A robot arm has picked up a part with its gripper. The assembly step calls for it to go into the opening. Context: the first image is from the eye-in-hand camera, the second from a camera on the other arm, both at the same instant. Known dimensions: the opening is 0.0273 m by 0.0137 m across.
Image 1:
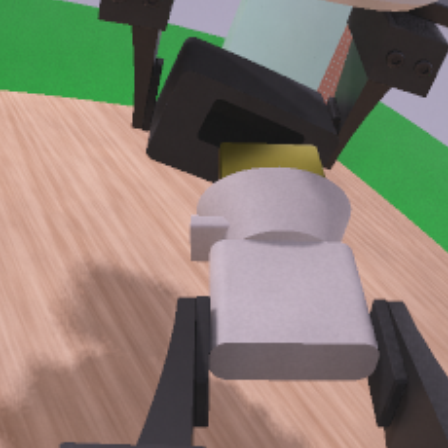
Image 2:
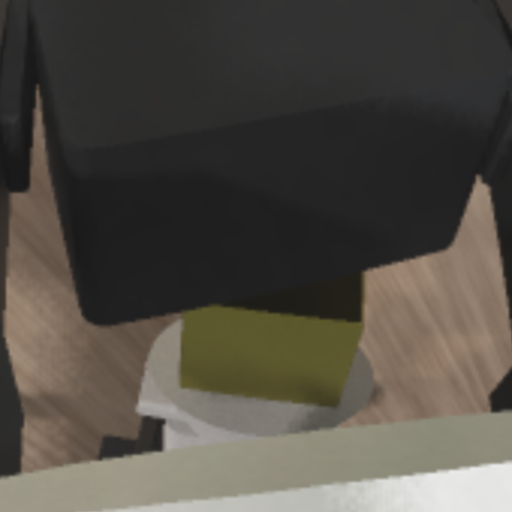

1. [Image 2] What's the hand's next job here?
Twist the part 23.9 degrees clockwise, as seen from its rear end. Shift the part 3.2 mm to the left. Then push it straight in.

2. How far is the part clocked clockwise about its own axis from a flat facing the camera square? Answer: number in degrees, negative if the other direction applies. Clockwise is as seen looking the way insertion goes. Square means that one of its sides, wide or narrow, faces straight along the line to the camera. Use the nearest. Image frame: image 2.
+2.7
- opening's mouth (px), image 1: [251, 136]
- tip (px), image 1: [267, 161]
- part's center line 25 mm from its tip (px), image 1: [275, 216]
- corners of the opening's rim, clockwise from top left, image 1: [216, 96], [307, 136], [283, 174], [195, 138]
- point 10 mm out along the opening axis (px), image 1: [253, 154]
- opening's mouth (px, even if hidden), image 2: [262, 218]
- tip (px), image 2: [278, 282]
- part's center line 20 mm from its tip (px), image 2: [264, 358]
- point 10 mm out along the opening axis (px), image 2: [256, 266]
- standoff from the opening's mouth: 13.1 mm
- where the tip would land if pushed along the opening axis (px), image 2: [288, 221]
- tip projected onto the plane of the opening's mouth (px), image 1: [263, 137]

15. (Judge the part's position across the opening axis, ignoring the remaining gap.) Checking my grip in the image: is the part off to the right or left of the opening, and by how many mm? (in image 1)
Right, 3.2 mm

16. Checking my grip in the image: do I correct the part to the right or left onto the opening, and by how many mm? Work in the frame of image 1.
Left, 3.2 mm
